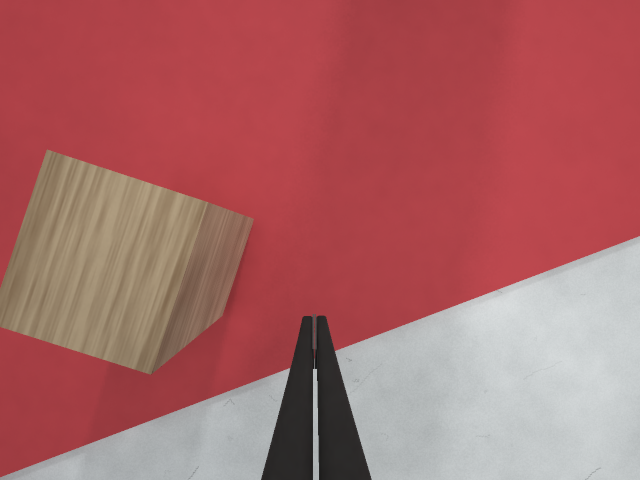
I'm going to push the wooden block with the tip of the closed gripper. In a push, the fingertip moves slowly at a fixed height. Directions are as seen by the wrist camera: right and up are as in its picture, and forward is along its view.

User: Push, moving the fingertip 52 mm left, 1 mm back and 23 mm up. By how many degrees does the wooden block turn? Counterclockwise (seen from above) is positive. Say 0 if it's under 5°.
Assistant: 0

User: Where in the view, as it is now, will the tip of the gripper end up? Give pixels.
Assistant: (179, 263)

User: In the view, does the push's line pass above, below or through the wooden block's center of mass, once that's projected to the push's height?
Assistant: Through it
